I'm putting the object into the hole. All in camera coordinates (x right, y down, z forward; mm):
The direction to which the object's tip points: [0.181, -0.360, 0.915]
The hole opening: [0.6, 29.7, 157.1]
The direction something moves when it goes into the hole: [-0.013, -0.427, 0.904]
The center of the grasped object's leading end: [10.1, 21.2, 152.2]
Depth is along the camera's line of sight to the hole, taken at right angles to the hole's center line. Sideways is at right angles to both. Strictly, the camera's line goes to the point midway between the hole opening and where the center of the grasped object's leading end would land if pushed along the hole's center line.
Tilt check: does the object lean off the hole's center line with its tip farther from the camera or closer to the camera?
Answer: Farther
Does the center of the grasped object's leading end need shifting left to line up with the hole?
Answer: Yes
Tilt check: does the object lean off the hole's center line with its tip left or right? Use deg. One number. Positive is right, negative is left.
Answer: 11
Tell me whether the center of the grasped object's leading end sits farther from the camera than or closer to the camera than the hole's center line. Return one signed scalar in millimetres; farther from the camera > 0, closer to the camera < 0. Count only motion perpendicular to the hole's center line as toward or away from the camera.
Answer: -9
